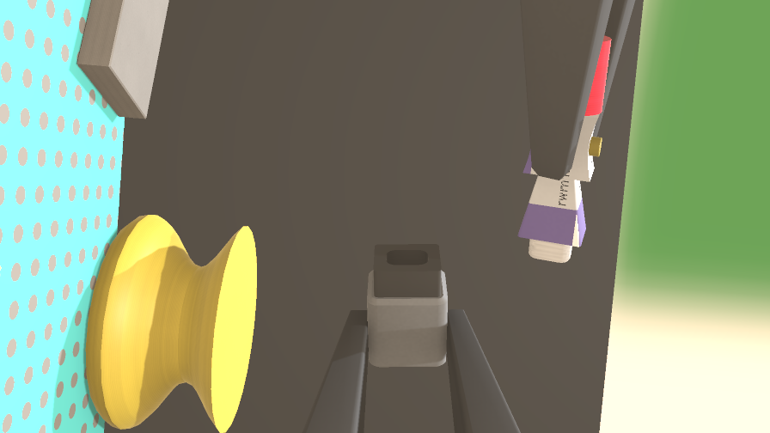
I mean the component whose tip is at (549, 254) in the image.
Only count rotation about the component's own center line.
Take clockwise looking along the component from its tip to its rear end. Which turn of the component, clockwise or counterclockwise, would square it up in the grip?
counterclockwise
